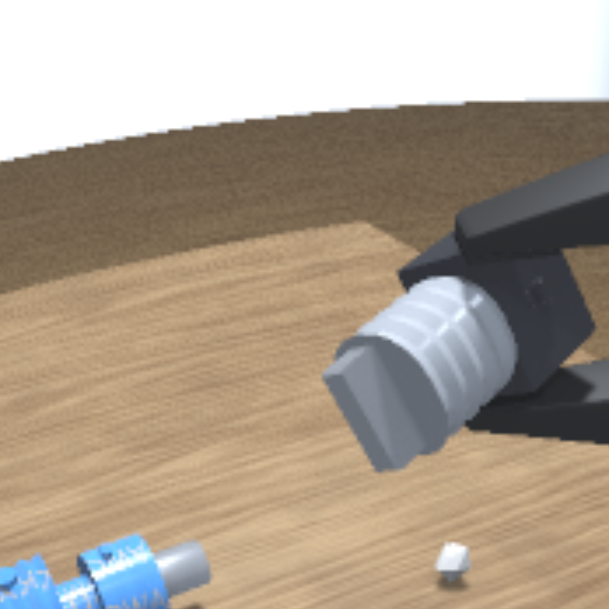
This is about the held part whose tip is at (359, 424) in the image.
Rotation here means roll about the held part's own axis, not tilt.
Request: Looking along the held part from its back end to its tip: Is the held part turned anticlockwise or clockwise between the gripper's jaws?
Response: clockwise
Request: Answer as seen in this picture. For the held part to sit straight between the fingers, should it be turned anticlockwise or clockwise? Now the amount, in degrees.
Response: 31 degrees clockwise
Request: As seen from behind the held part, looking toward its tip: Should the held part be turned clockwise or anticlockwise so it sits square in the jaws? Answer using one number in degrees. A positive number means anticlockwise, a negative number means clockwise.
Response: 31
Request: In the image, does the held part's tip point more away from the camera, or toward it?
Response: toward
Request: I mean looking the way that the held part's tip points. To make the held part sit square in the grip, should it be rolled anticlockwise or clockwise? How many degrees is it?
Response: 31 degrees anticlockwise
